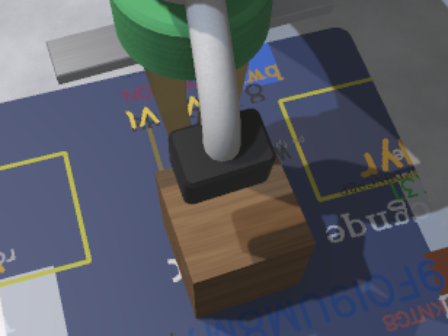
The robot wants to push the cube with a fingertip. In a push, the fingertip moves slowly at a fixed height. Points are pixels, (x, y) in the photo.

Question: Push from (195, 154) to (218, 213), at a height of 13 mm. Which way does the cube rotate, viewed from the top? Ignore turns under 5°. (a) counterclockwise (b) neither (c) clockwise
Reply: b

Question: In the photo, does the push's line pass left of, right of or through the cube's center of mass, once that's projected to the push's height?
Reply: Through it

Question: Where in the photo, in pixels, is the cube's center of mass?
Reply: (231, 232)

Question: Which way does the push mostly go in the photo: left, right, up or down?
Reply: down
